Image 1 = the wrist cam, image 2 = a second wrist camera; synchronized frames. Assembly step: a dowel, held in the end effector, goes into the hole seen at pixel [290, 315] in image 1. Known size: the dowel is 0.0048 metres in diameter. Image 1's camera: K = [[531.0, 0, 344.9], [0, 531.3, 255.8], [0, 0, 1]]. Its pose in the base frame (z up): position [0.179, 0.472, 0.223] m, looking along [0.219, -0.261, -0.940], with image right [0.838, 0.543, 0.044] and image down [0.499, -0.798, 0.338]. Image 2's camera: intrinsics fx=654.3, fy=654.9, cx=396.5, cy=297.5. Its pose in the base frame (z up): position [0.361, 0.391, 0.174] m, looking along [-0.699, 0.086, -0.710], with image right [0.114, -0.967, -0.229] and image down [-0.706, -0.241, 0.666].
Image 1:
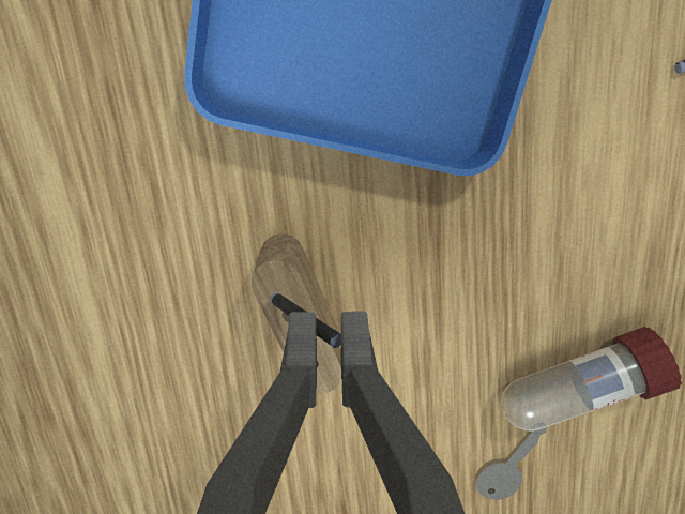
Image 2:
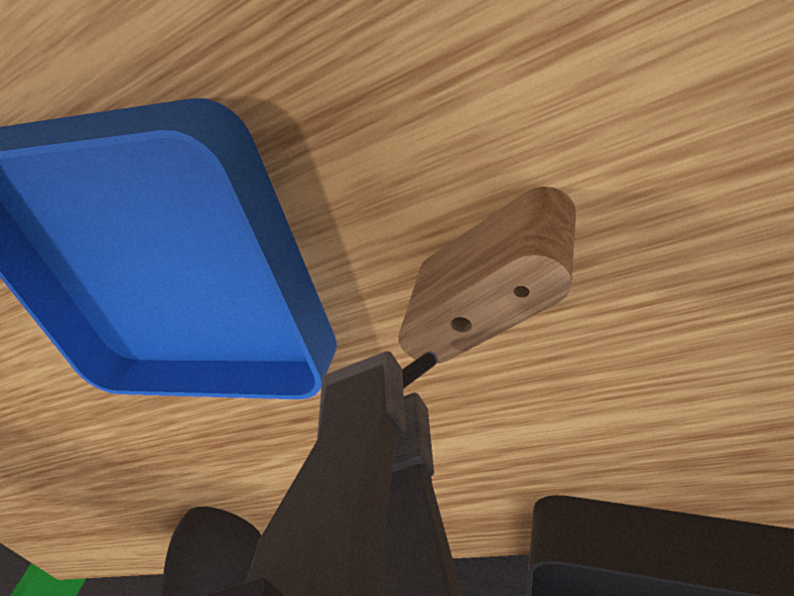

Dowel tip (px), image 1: x=275, y=298
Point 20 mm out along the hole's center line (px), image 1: x=287, y=340
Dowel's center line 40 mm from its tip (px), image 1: x=331, y=336
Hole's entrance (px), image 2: x=461, y=325
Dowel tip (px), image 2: x=431, y=358
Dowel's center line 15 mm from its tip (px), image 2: x=409, y=373
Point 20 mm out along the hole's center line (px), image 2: x=450, y=374
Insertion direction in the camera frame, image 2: [0.23, -0.67, 0.71]
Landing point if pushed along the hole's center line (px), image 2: x=435, y=341
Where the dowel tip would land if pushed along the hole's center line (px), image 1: x=277, y=290

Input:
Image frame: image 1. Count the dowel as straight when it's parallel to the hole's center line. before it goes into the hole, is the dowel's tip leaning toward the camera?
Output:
no

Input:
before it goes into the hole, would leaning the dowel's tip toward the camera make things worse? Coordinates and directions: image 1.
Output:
no

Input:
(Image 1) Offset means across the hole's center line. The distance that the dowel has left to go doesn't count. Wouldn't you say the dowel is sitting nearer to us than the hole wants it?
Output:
Yes

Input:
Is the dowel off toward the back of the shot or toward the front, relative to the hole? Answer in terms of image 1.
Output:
Toward the front

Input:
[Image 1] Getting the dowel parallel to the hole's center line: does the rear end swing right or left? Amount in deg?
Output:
Left, 29.0°

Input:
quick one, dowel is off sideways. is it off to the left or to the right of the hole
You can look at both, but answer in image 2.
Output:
to the left

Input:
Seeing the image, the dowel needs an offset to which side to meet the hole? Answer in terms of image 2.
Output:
The right
